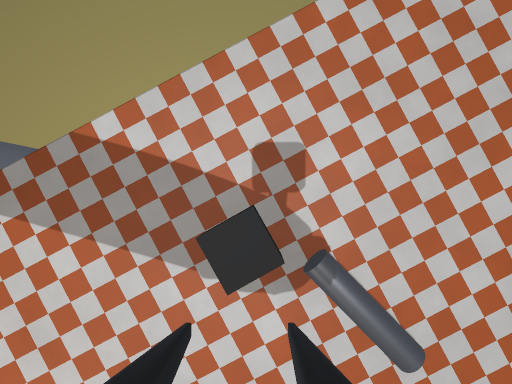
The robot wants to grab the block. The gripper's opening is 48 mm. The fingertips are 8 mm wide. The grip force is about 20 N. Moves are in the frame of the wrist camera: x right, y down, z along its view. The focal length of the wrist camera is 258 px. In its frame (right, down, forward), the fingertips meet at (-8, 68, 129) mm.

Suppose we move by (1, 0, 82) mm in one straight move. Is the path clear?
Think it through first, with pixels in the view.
Path of the gripper's tip: (239, 329) to (247, 276)
Height above the table: 122 mm to 41 mm
Nothing is in the way.
Answer: Yes.

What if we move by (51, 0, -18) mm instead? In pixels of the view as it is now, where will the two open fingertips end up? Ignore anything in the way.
(299, 351) and (412, 351)

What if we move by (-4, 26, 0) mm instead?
(184, 381) and (280, 381)

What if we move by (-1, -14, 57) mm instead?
(210, 267) and (276, 267)

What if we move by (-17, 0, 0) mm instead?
(158, 329) and (254, 328)

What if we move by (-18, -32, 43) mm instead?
(179, 246) and (252, 246)

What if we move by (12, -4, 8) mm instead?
(217, 314) and (308, 314)

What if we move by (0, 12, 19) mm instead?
(199, 333) and (283, 333)

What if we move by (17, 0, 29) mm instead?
(230, 303) and (309, 303)
